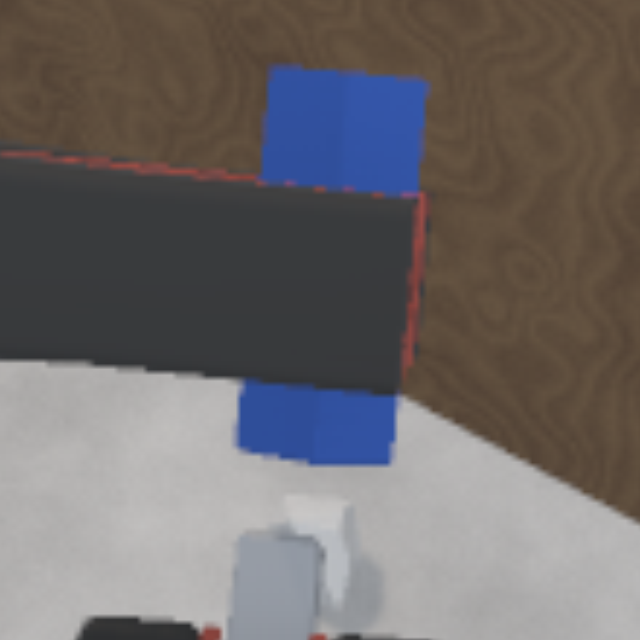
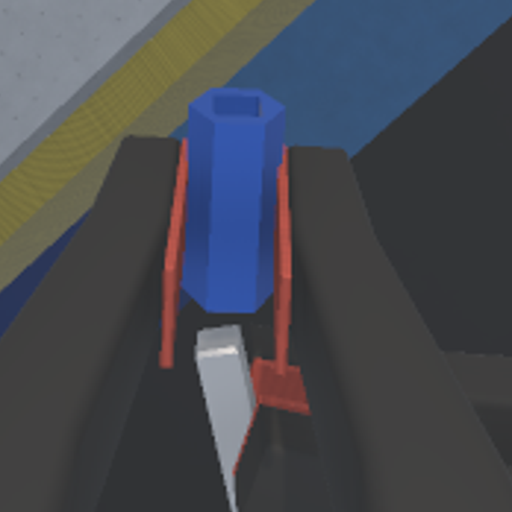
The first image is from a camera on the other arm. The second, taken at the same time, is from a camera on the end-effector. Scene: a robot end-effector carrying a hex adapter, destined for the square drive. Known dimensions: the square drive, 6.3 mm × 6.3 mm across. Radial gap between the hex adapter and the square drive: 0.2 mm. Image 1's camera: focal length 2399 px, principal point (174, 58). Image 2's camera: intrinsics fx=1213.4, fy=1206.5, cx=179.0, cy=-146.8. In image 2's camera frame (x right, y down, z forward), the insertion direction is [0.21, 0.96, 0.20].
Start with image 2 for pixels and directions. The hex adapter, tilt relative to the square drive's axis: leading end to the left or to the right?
left
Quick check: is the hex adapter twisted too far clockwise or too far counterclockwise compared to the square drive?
counterclockwise
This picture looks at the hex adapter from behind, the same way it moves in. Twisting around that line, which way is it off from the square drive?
Counterclockwise.
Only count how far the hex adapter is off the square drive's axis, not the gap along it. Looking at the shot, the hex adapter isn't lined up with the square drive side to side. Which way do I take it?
Left
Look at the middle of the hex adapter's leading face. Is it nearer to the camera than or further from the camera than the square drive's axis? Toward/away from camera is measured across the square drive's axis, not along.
further
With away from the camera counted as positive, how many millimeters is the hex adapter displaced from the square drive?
1.4 mm
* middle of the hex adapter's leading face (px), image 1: (313, 452)
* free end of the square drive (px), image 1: (283, 535)
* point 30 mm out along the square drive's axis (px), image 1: (325, 157)
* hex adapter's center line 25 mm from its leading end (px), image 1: (344, 125)
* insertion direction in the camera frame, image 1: [-0.13, 0.96, -0.26]
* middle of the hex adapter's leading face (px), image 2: (228, 290)
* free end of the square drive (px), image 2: (216, 338)
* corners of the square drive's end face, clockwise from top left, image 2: (199, 329), (235, 324), (234, 346), (198, 352)
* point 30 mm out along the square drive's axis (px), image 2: (173, 151)
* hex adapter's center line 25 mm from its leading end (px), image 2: (236, 131)
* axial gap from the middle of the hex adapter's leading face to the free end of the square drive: 6.2 mm
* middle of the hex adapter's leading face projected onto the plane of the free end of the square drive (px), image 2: (236, 327)
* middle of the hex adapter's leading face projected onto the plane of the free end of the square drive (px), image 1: (304, 535)
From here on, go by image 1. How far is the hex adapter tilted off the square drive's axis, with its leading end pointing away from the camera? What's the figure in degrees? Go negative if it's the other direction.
14.0
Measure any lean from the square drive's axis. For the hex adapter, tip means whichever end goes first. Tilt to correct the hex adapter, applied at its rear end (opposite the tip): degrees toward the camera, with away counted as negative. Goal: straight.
-14.0°
